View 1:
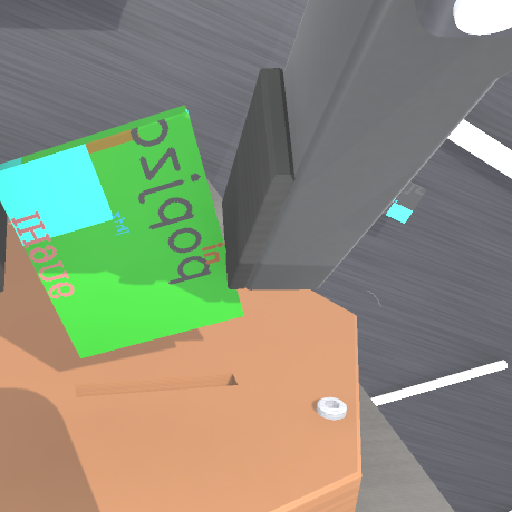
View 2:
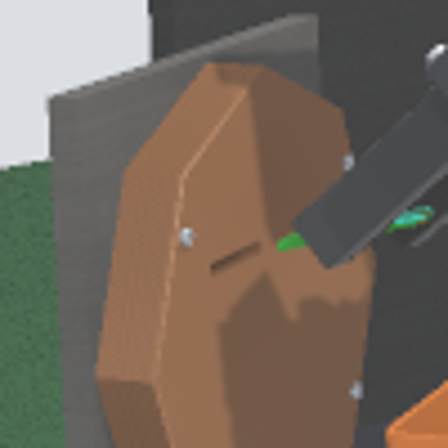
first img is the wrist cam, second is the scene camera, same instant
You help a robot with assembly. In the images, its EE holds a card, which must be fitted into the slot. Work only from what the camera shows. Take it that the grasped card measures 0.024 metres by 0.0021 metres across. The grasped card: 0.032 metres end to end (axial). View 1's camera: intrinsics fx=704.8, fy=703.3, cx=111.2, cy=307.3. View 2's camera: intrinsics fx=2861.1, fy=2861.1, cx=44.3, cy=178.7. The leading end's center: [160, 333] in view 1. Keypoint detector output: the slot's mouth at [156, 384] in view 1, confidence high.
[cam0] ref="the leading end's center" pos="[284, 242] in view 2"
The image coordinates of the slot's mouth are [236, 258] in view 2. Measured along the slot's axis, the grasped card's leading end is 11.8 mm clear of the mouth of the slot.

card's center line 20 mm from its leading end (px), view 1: [117, 223]
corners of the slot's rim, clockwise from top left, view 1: [74, 384], [232, 373], [238, 385], [76, 397]
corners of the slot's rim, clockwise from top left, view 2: [210, 263], [260, 239], [261, 253], [211, 278]
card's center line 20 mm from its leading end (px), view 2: [374, 225]
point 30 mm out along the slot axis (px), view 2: [361, 267]
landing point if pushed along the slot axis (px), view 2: [236, 239]
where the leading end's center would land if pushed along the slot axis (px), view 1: [158, 401]

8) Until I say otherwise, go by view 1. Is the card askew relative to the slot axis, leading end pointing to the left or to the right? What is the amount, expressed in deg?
16.5 deg right

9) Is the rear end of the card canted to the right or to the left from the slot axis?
left

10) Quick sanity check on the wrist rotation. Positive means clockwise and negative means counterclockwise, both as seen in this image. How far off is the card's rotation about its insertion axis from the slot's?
6.3°

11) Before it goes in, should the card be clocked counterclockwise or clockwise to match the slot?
counterclockwise

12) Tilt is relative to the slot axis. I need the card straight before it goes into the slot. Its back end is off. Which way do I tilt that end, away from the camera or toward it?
Away from the camera.

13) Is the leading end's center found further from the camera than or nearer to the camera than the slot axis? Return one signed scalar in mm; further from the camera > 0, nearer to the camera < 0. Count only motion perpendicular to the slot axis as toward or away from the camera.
-4.3

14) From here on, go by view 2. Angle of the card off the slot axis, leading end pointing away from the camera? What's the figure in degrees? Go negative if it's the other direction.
-16.1

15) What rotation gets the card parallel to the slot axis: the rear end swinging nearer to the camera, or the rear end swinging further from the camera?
nearer
